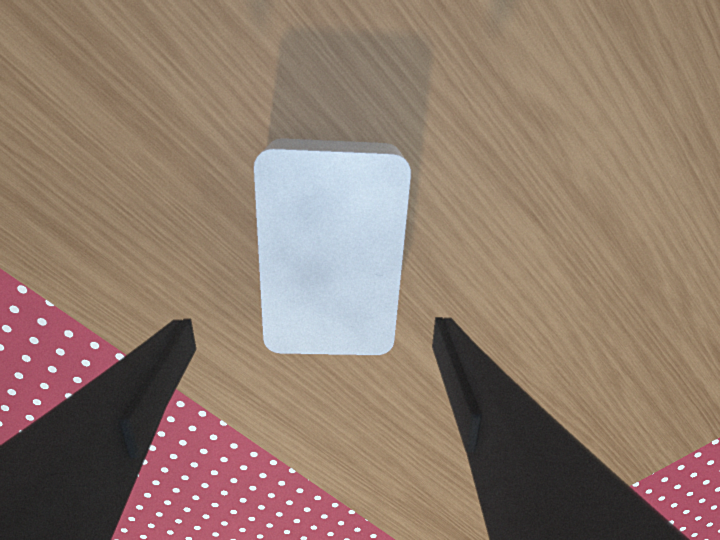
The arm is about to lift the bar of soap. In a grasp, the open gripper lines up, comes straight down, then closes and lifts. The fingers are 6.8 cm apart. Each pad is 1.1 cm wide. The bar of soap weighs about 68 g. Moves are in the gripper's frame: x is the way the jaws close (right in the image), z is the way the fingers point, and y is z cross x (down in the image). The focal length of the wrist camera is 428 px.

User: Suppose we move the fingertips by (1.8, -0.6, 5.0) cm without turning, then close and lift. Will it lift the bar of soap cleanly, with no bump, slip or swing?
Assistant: No

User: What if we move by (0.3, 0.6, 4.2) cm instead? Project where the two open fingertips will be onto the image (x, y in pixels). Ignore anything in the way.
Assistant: (239, 284) and (418, 283)

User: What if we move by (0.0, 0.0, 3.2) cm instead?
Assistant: (222, 283) and (416, 282)

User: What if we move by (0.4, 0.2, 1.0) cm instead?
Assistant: (219, 320) and (439, 318)

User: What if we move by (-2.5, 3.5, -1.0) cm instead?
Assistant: (114, 453) and (345, 449)

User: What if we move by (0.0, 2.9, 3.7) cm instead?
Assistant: (235, 343) and (409, 341)

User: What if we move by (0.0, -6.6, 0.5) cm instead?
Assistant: (158, 79) and (453, 84)

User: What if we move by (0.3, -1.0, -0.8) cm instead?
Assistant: (192, 317) and (455, 315)
